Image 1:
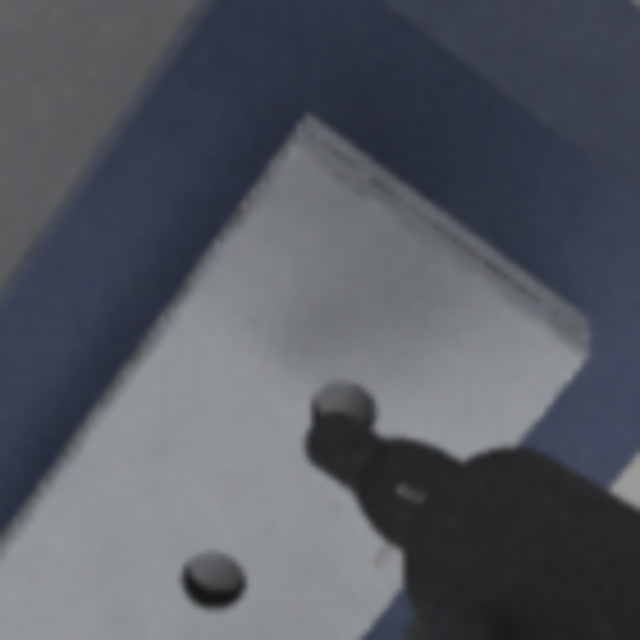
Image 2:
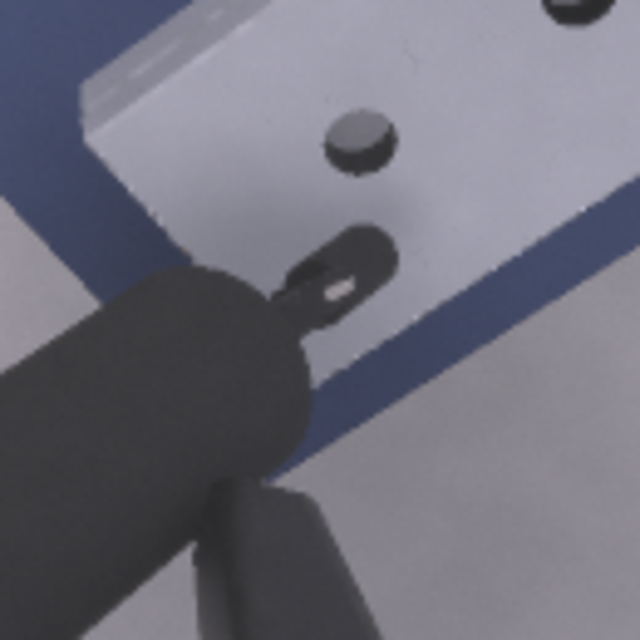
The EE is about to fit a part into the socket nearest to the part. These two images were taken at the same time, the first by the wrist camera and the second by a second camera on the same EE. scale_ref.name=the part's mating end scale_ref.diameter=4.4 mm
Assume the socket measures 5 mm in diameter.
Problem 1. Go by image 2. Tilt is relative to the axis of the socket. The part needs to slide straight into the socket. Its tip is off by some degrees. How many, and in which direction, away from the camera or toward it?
17 degrees, away from the camera.
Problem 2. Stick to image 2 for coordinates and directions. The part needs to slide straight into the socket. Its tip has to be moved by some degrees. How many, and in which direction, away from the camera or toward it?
17 degrees, toward the camera.
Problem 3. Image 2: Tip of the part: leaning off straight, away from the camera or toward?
Away
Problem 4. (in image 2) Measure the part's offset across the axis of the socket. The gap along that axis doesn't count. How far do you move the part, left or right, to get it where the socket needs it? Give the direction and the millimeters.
1.1 mm right
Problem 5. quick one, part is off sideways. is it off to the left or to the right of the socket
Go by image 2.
to the left
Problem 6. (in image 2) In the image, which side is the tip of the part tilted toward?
Right
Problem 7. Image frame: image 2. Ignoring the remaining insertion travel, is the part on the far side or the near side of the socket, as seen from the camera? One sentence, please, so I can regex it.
It is on the far side.
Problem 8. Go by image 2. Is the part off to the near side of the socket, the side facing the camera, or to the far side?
far
